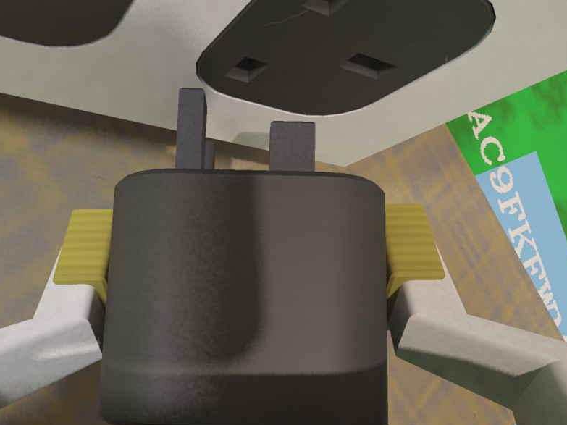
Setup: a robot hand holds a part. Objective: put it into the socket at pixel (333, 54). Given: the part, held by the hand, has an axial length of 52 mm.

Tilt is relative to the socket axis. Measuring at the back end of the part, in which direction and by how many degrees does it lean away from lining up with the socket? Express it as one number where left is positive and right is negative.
+2°

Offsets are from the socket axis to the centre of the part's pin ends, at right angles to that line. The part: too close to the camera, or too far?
Too far

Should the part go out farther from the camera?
No

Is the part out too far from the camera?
Yes

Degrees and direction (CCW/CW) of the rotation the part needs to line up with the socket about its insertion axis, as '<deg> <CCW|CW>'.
32 CW

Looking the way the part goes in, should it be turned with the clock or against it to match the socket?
With it

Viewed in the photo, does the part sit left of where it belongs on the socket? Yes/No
Yes

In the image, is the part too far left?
Yes
